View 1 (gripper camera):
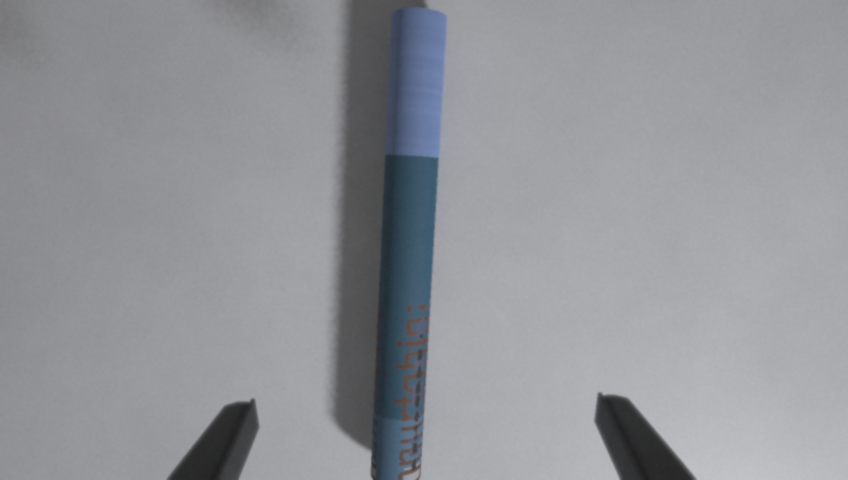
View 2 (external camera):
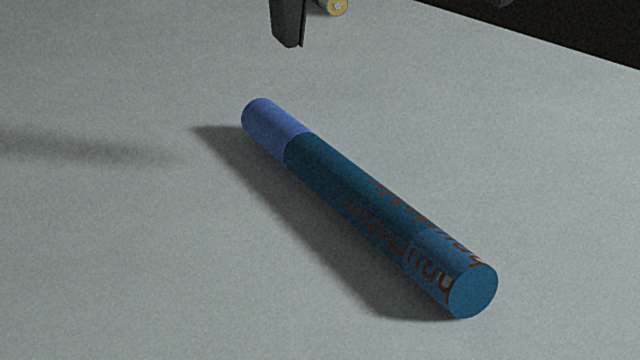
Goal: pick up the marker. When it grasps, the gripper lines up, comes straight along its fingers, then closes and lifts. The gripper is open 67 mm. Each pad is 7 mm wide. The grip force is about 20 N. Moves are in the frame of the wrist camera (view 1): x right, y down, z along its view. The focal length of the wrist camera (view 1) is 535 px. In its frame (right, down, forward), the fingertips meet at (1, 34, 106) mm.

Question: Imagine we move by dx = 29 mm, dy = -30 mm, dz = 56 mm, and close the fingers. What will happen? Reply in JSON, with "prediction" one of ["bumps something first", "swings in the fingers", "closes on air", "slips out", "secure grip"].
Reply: {"prediction": "bumps something first"}

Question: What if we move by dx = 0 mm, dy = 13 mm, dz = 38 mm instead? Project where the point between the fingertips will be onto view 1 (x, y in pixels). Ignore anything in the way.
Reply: (425, 413)

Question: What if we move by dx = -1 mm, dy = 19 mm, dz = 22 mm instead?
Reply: (420, 458)

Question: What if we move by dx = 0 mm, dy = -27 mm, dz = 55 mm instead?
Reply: (425, 261)
